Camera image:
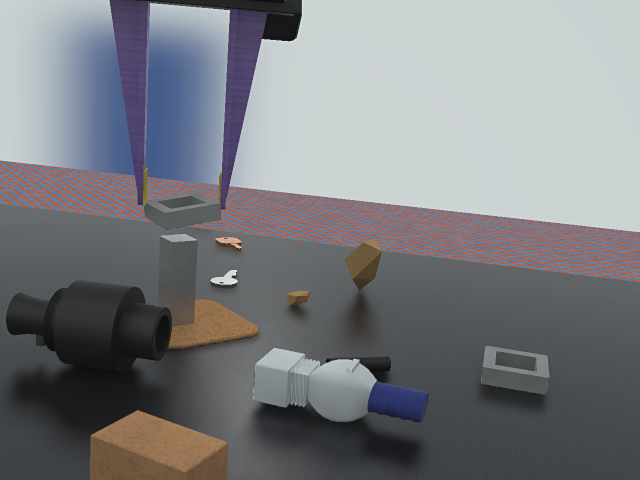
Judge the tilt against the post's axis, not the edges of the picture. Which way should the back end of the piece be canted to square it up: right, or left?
It should be canted right.

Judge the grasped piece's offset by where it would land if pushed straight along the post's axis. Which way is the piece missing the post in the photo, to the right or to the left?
It's missing it to the right.

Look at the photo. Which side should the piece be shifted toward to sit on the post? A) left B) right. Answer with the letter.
A

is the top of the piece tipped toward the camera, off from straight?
yes

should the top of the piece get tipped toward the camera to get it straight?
no
